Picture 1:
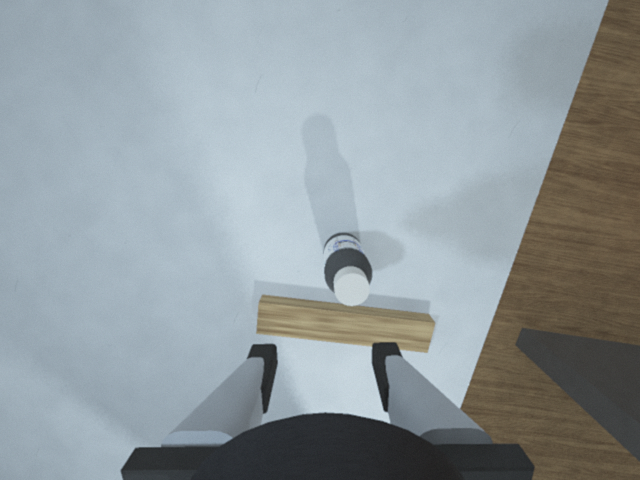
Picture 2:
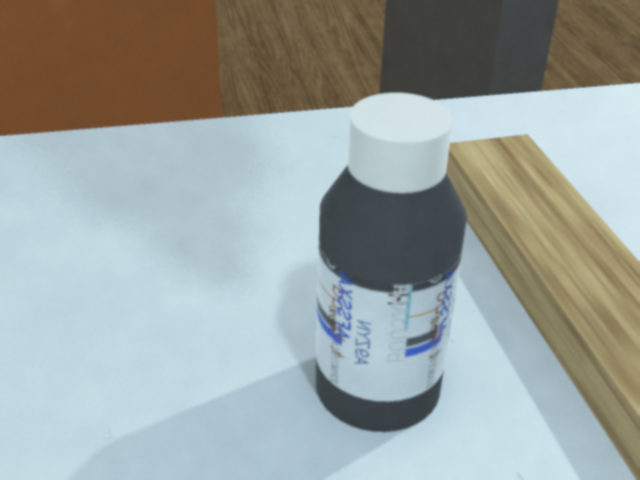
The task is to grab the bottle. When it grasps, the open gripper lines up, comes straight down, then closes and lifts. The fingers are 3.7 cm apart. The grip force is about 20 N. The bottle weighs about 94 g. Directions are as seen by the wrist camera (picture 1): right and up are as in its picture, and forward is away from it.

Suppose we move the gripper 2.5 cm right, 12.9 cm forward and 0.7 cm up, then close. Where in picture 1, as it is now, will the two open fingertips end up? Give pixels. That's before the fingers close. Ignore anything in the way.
[329, 285] and [373, 284]

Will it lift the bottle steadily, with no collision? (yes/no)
yes
